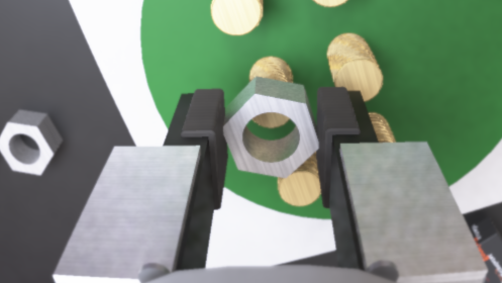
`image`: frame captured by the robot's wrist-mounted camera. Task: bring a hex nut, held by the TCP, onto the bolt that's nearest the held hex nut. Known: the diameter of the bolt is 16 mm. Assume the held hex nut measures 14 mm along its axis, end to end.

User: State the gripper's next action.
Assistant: It's lined up and straight, so slide it straight on.
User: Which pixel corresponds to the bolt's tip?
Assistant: (270, 107)
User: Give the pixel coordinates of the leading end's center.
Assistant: (271, 117)
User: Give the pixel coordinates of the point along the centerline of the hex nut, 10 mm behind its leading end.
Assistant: (271, 132)
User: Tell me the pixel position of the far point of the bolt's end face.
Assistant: (270, 127)
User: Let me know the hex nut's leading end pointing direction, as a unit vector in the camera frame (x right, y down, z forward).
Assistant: [0.00, -0.45, 0.89]
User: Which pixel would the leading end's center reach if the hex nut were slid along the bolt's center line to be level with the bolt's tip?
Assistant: (271, 107)
